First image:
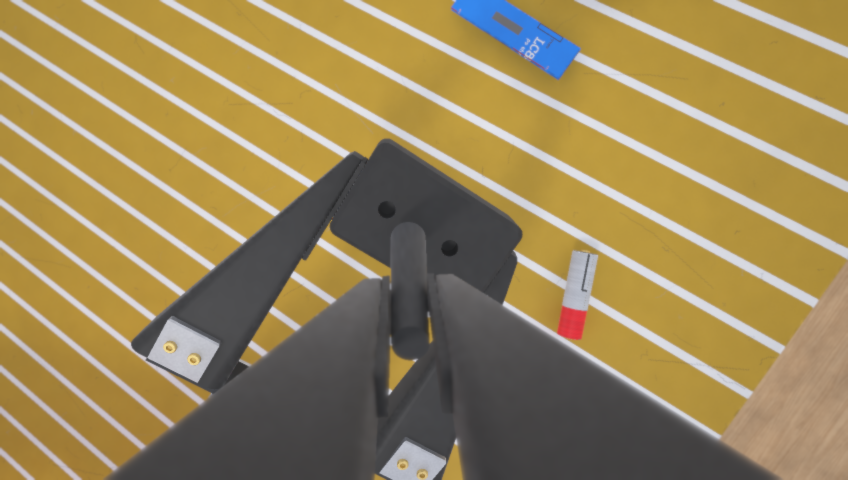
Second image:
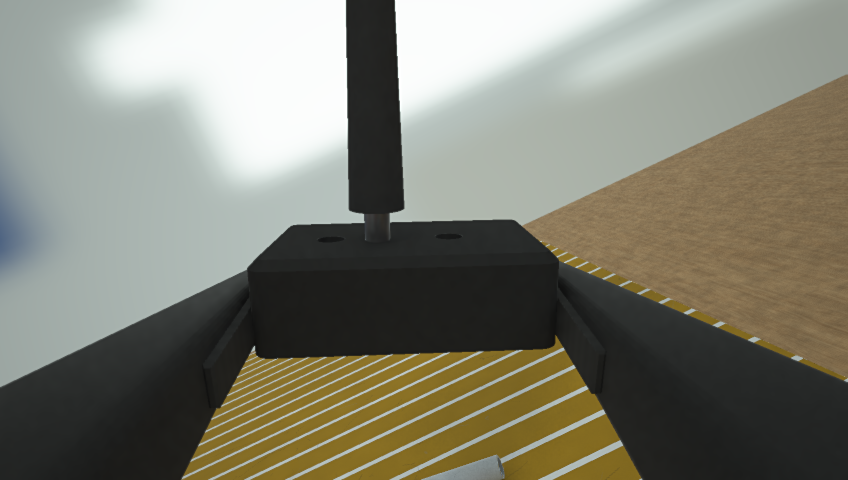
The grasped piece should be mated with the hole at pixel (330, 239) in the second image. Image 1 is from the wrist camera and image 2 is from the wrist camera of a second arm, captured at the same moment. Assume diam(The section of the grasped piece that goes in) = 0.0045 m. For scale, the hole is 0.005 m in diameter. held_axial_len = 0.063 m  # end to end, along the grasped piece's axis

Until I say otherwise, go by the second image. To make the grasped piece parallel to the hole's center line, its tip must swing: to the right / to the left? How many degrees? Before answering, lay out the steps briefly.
Tip at [377, 239]
30 mm back along its center line: [372, 61]
If it were straight, that would be at [370, 61]
The difference has a component of 1.1 px to the right
At about 6.15 px/mm, that's 1.1 / 6.15 = 0.2 mm
Its rear end leans asin(0.2 / 30) = 0° that way
Final answer: 0 degrees
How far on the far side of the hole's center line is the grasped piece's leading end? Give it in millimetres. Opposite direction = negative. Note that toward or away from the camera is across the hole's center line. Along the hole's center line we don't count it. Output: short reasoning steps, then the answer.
The second image: tip at [377, 239], hole at [330, 239]
The first image: tip at [408, 232], hole at [386, 209]
Let g be the gap along the axis, d the offset away from the second image's camera, and s the offset to the right in the second image
s ≈ 8.3 mm
In the second image it looks -0.6 mm out along the axis: 0.98 g + 0.22 d - 0.01 s = -0.6
In the first image it looks 5.9 mm out along the axis: 0.22 g - 0.92 d + 0.34 s = 5.9
Solving: g = 0.2 mm, d = -3.3 mm
Final answer: -3.3
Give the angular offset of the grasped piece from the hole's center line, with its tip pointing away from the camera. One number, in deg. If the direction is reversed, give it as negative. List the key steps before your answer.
Tip at [377, 239]
30 mm back along its center line: [372, 61]
If it were straight, that would be at [370, 61]
The difference has a component of 0.8 px nearer to the camera
At about 0.79 px/mm, that's 0.8 / 0.79 = 1.0 mm
Its rear end leans asin(1.0 / 30) = 2° that way, so its tip points further from the camera
Final answer: 2
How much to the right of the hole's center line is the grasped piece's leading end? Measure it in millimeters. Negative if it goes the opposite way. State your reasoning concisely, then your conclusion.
Tip at [377, 239], hole at [330, 239]
Gap along the axis ≈ 0.2 mm
Pushed straight in, it lands at [377, 240]
Its miss has a component of 46.8 px to the right
Scale that way ≈ 5.61 px/mm
Offset = 46.8 / 5.61 = 8.3 mm
Final answer: 8.3
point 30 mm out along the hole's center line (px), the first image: [383, 239]
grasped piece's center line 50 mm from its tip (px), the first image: [409, 310]
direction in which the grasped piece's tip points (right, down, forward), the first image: [-0.04, -0.31, 0.95]
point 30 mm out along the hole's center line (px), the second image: [320, 65]
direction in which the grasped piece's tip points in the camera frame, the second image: [0.01, 0.97, 0.26]
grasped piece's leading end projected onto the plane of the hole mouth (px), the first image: [408, 232]
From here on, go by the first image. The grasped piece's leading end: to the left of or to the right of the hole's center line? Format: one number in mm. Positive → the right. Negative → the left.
5.9
